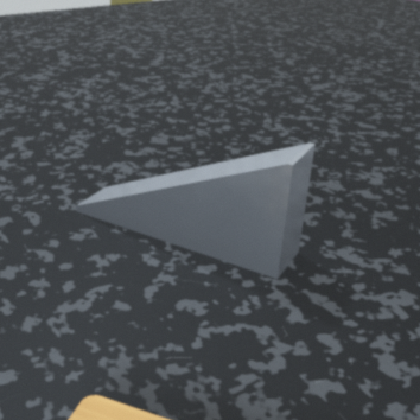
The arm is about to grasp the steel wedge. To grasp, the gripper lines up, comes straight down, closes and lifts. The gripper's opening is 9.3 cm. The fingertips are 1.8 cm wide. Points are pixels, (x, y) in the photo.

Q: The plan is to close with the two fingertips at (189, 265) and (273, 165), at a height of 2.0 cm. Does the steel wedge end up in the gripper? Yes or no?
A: Yes
